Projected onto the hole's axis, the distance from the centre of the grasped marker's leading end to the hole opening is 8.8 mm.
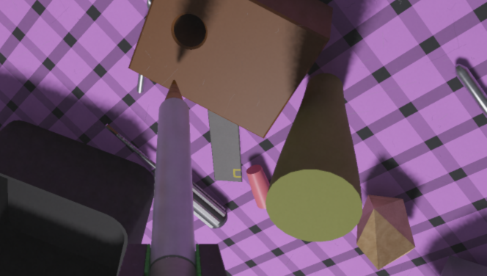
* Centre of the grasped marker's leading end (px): (174, 81)
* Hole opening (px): (189, 31)
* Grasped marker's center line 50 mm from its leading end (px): (173, 135)
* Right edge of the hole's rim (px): (205, 33)
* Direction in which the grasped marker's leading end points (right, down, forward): [0.00, -0.62, 0.79]
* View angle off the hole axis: 25 degrees
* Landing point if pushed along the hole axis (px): (179, 73)
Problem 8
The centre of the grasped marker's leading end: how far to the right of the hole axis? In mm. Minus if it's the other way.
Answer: -5.1
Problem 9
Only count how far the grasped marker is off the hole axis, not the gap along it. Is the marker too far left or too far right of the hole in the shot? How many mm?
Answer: Left, 5.1 mm
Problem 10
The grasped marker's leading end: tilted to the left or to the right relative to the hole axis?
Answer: Left
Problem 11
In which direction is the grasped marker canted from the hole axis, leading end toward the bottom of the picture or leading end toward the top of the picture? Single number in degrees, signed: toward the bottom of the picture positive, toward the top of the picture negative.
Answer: -1
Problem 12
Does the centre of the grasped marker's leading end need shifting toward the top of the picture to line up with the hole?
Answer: Yes
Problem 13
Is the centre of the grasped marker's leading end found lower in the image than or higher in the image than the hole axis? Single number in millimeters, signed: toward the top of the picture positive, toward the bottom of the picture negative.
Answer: -23.4
